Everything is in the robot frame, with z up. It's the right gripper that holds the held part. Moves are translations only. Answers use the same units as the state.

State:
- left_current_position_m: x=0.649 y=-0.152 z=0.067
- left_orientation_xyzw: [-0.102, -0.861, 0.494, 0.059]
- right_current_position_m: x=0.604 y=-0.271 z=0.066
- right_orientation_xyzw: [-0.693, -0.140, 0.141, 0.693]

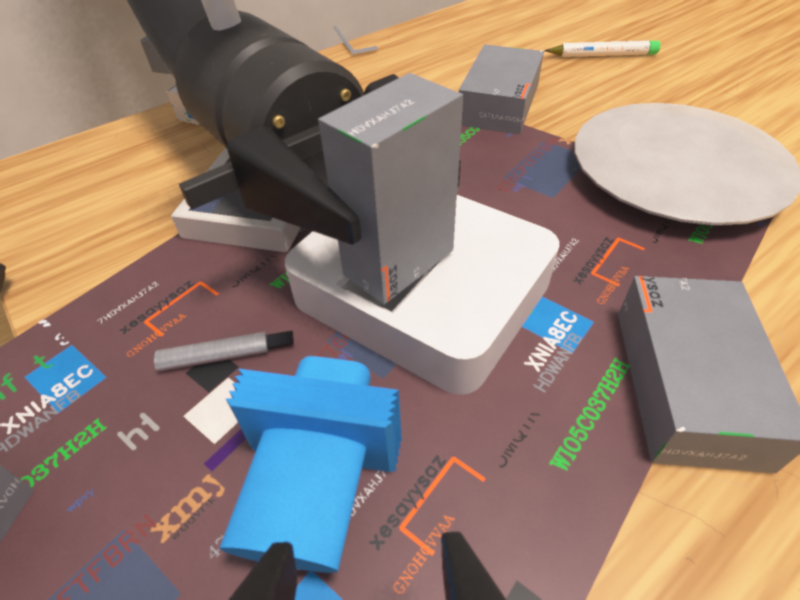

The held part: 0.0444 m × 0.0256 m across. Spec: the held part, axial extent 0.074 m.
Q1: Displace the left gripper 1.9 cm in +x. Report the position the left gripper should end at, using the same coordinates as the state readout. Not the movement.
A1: x=0.668 y=-0.152 z=0.067
